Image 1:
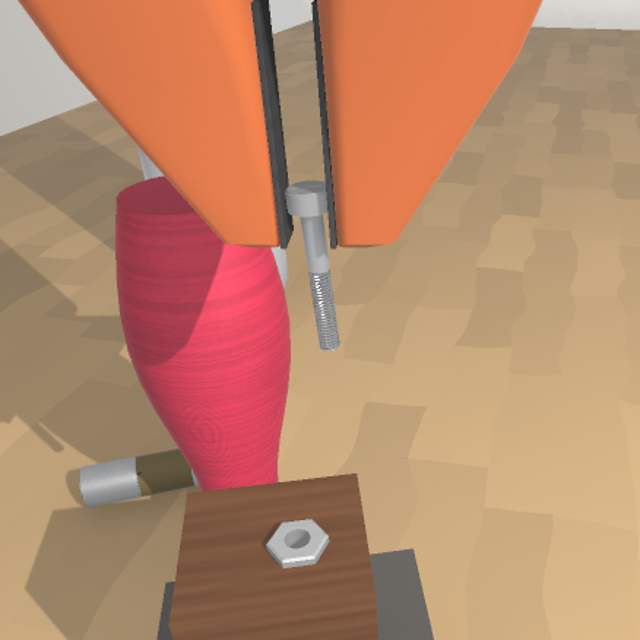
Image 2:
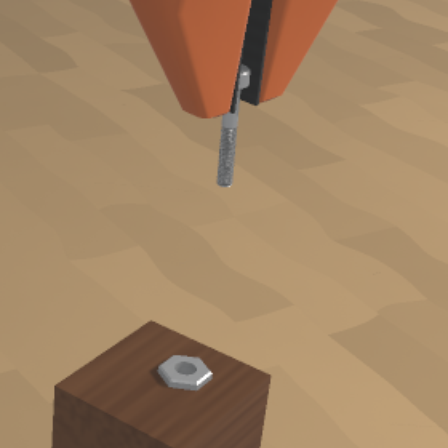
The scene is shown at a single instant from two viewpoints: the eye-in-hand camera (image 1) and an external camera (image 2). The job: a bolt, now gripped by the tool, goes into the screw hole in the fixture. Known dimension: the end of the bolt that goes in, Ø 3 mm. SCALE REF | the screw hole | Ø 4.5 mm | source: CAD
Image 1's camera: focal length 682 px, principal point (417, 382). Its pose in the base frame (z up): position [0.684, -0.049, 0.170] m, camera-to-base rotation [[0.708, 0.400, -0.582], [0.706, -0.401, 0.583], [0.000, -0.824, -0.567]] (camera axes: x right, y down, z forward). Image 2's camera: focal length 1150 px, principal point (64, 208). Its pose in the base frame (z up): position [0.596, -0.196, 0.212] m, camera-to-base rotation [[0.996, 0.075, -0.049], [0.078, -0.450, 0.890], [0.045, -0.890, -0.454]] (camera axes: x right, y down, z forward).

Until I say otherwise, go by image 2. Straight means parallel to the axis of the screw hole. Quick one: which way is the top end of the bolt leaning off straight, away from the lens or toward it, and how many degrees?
Toward the lens, 2.1°
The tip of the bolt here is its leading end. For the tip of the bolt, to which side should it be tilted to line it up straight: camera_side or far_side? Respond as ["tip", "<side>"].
["tip", "camera_side"]
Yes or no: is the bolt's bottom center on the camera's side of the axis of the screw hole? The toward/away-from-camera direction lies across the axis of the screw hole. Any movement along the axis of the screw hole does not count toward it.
No
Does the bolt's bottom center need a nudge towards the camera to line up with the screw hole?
Yes
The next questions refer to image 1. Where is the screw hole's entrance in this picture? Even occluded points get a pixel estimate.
(297, 538)
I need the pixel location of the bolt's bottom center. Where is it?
(330, 346)
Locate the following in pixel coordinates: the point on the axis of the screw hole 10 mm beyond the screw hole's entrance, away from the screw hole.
(291, 496)
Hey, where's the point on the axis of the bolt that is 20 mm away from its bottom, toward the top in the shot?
(310, 212)
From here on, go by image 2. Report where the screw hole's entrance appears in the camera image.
(185, 368)
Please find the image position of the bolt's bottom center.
(224, 183)
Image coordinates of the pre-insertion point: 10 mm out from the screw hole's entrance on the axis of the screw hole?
(190, 325)
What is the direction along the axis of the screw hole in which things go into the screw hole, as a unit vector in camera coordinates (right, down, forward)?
[-0.05, 0.89, 0.45]
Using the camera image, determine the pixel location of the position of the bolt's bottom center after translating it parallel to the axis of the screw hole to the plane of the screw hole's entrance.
(204, 348)
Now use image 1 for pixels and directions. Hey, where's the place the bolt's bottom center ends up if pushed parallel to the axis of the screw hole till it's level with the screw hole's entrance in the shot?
(345, 528)
